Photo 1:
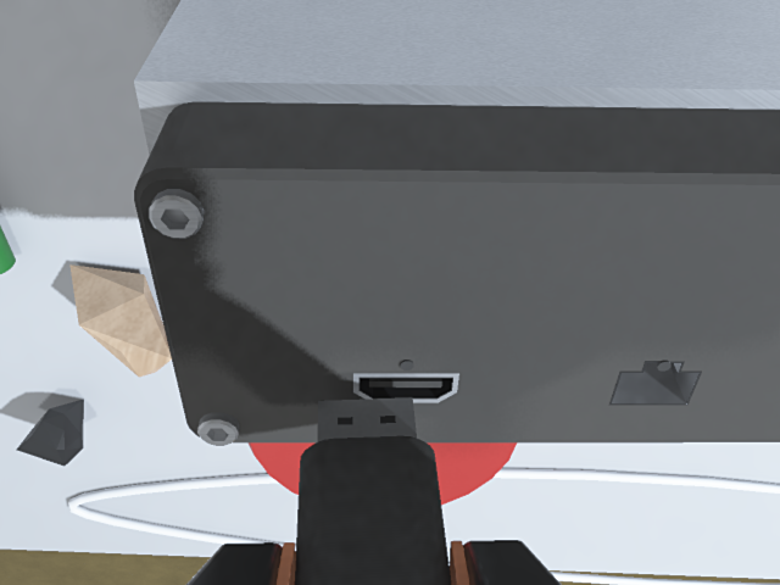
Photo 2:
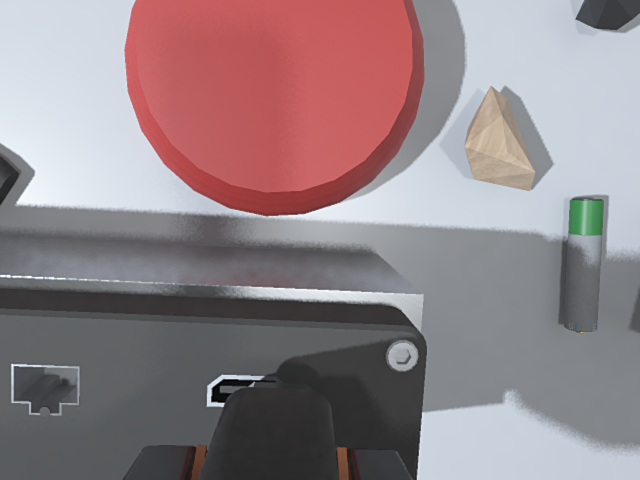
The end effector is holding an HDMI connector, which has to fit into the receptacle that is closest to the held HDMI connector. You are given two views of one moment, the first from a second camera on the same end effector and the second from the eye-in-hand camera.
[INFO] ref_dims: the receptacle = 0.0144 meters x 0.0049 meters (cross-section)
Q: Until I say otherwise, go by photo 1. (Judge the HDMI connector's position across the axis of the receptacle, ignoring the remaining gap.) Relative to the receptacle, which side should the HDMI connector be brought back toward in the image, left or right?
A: Right
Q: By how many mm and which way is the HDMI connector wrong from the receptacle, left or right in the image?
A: 6.1 mm left
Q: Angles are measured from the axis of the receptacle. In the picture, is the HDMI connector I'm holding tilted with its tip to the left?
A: Yes
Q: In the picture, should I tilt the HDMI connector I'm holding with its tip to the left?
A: No
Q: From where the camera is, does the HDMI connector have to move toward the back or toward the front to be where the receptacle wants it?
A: front
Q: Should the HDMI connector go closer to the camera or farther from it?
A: Closer
